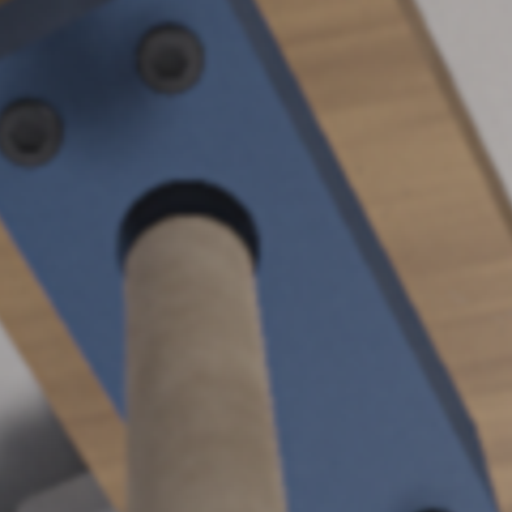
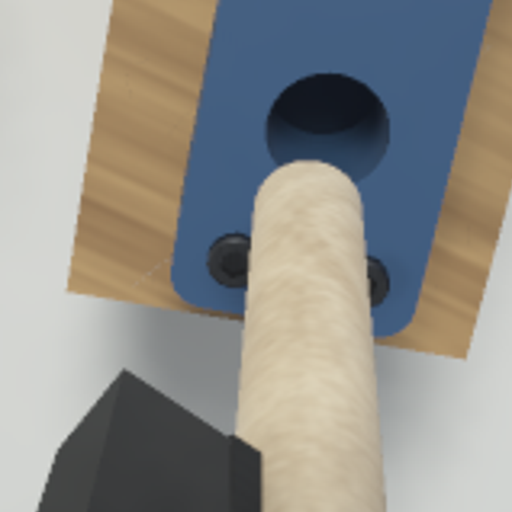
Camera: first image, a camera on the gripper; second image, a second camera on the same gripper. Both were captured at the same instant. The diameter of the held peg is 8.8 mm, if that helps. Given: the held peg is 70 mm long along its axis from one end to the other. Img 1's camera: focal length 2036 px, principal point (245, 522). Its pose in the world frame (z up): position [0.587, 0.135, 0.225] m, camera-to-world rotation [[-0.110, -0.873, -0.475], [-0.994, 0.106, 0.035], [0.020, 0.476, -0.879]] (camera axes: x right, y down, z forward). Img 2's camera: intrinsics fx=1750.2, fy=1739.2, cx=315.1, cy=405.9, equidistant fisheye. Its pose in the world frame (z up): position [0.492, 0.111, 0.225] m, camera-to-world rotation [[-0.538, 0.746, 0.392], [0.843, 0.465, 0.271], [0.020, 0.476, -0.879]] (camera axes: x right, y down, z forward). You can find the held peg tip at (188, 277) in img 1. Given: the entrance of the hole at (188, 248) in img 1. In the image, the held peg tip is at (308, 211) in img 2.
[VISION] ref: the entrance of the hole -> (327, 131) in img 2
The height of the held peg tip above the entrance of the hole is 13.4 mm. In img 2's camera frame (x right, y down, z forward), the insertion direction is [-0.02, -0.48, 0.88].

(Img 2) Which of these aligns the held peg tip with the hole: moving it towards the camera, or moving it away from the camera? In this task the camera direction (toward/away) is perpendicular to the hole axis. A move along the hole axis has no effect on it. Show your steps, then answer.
Img 2: tip at (308, 211), hole at (327, 131)
Img 1: tip at (188, 277), hole at (188, 248)
Let g be the gap along the axis, d the offset away from img 2's camera, and s the offset to the right in img 2
s ≈ -2.1 mm
In img 2 it looks 6.4 mm out along the axis: 0.33 g + 0.94 d + 0.02 s = 6.4
In img 1 it looks 2.0 mm out along the axis: 0.35 g - 0.68 d + 0.65 s = 2.0
Solving: g = 13.6 mm, d = 2.1 mm
Final answer: towards

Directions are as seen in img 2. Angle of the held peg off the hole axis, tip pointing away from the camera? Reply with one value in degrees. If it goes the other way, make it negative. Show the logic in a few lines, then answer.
Tip at (308, 211)
30 mm back along its center line: (308, 370)
If it were straight, that would be at (315, 383)
The difference has a component of 13.2 px towards the camera
At about 13.51 px/mm, that's 13.2 / 13.51 = 1.0 mm
Its rear end leans asin(1.0 / 30) = 2° that way, so its tip points away from the camera
Final answer: 2

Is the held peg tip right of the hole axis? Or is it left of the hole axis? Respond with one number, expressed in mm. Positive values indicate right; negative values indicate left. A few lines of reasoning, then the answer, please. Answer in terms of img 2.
Tip at (308, 211), hole at (327, 131)
Gap along the axis ≈ 13.4 mm
Pushed straight in, it lands at (305, 155)
Its miss has a component of 23.6 px left
Scale that way ≈ 11.42 px/mm
Offset = 23.6 / 11.42 = 2.1 mm
Final answer: -2.1

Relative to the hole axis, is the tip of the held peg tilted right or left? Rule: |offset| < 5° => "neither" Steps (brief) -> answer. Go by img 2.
Tip at (308, 211)
30 mm back along its center line: (308, 370)
If it were straight, that would be at (315, 383)
The difference has a component of 6.4 px left
At about 15.32 px/mm, that's 6.4 / 15.32 = 0.4 mm
Its rear end leans asin(0.4 / 30) = 1° that way, so its tip points right
Final answer: neither

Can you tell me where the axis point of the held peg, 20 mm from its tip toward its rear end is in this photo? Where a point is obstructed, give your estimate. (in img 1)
(197, 404)

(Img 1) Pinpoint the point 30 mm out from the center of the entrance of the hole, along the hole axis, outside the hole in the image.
(185, 420)

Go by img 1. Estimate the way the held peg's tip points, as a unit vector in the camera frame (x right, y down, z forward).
[-0.05, -0.49, 0.87]

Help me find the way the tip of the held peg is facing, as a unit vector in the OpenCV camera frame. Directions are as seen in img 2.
[0.00, -0.45, 0.89]

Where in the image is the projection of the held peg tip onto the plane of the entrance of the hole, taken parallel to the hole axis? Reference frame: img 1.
(189, 211)

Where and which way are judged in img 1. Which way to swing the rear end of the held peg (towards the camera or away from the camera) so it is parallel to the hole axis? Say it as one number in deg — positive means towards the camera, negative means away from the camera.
1
